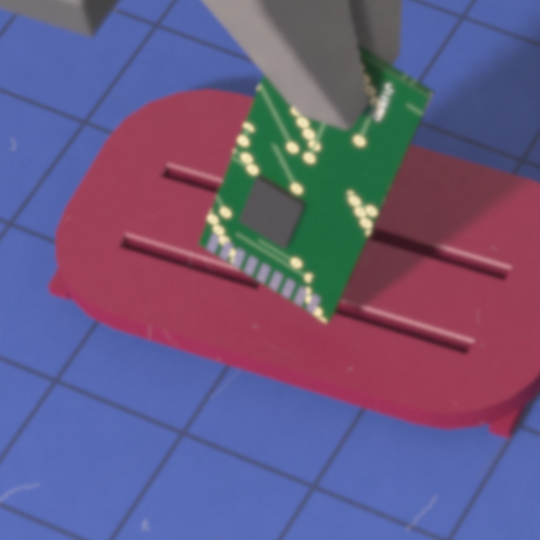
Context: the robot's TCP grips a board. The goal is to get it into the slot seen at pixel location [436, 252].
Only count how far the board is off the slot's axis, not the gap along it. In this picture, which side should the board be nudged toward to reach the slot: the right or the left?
It should be nudged toward the right.
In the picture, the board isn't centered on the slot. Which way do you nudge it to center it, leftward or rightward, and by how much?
Rightward, 24.0 mm
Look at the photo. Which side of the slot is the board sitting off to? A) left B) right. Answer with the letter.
A
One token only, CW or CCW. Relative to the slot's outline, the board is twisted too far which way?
CW
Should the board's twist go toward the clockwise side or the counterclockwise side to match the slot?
counterclockwise
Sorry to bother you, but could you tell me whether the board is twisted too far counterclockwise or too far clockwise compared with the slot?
Clockwise
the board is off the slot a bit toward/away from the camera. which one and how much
toward, 4.9 mm
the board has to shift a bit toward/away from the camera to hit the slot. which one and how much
away, 4.9 mm
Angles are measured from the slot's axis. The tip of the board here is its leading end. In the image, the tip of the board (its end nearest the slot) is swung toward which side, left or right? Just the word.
left
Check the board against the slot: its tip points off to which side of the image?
Left
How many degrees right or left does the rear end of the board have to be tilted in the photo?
21° left.
